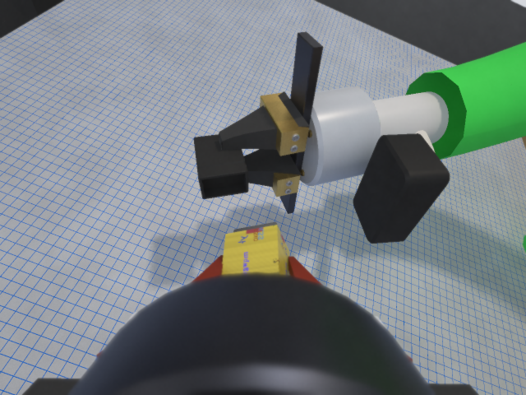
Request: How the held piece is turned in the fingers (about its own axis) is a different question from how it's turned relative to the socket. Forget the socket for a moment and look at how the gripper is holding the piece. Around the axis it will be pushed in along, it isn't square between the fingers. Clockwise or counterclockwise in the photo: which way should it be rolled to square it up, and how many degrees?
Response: clockwise, 19 degrees

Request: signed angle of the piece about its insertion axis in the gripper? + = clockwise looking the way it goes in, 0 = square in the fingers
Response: -19°

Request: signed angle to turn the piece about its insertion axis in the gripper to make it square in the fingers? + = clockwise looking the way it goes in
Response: +19°

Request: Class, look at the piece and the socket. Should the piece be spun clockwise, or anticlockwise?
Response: clockwise

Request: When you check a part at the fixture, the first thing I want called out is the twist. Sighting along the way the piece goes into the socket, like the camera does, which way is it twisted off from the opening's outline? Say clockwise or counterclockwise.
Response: counterclockwise

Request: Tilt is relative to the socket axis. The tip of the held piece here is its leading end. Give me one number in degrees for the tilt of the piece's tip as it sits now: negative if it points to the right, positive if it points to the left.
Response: -13°

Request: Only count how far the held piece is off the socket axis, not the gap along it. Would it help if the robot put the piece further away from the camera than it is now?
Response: No

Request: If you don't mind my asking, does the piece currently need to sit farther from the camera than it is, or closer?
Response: closer

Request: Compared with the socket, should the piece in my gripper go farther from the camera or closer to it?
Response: It should go closer to the camera.

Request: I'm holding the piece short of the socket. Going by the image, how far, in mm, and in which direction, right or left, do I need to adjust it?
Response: 13 mm, left
